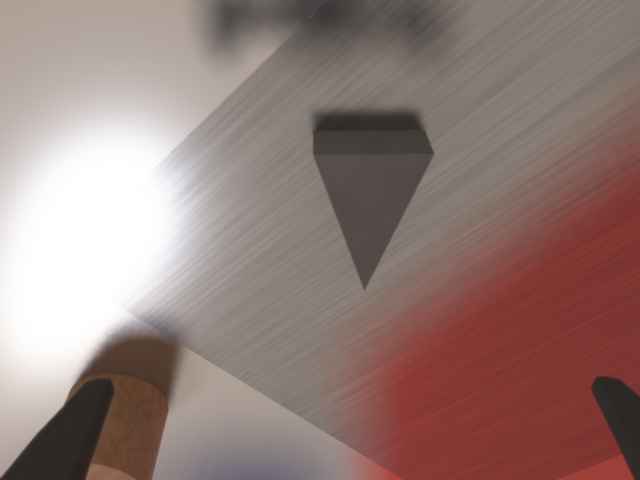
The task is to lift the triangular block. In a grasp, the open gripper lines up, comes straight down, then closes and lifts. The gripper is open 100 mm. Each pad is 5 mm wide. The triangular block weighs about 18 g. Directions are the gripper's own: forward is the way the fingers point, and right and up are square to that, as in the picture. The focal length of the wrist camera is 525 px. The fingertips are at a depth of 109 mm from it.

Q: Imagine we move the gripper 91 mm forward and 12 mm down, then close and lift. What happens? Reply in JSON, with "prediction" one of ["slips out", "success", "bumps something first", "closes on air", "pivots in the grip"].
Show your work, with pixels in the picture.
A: Open fingertips: (195, 193) and (473, 194)
Their height above the table: 7 mm
Way in: clear.
The fingers overlap it by 10 mm from their tips.
Width at the pads: 26 mm
Once gripped, the pads press on it about 20° from head-on.
Weight: about 18 g
Center of mass: (368, 192), 2 mm horizontally from the middle of where it's gripped
The pads can hold that.
Answer: {"prediction": "success"}

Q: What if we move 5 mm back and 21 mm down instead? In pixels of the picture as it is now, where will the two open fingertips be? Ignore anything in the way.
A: (127, 463) and (571, 459)

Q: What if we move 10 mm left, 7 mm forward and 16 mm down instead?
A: (92, 402) and (515, 400)

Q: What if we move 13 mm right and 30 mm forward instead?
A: (200, 286) and (594, 286)
